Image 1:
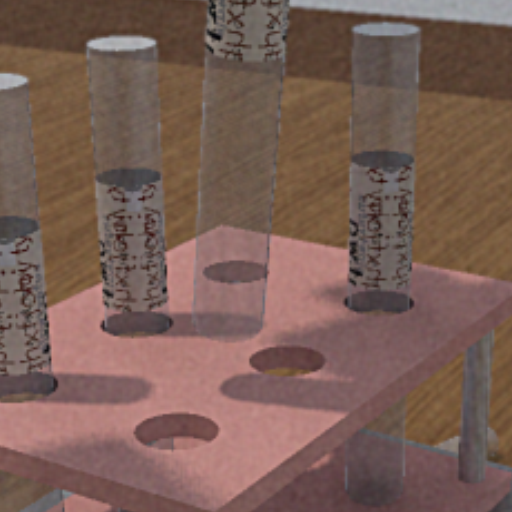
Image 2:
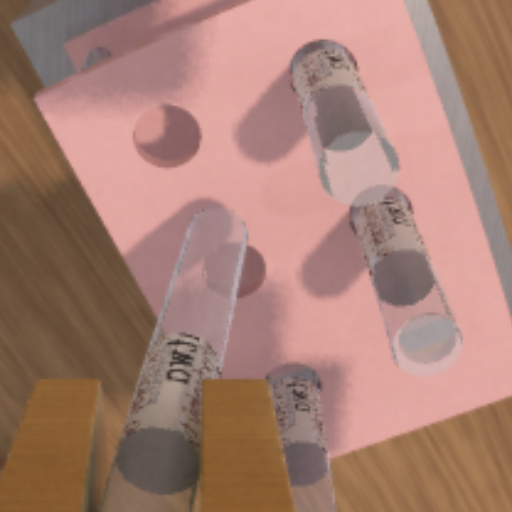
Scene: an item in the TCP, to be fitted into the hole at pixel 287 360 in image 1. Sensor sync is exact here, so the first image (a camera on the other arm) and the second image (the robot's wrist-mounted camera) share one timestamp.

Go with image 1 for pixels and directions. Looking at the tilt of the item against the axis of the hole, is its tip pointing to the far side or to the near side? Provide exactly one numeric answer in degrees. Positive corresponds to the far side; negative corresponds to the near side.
+5

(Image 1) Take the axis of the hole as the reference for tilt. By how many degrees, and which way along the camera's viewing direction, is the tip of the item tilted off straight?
5° away from the camera

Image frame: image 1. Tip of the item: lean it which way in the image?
Right

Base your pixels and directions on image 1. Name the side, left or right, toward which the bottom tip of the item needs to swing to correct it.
right

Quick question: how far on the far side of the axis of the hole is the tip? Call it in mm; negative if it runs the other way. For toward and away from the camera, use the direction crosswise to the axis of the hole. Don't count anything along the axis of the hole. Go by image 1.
-9.0

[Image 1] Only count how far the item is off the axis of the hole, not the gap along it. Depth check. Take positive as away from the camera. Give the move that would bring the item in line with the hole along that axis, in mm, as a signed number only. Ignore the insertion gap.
+9.0
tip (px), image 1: (227, 327)
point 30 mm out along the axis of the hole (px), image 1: (286, 165)
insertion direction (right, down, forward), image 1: [0.01, 0.88, 0.47]
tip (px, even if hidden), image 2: (218, 231)
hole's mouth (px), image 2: (234, 270)
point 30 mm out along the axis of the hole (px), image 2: (237, 360)
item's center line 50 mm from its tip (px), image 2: (171, 410)
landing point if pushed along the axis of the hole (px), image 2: (218, 209)
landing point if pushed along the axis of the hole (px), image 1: (228, 386)
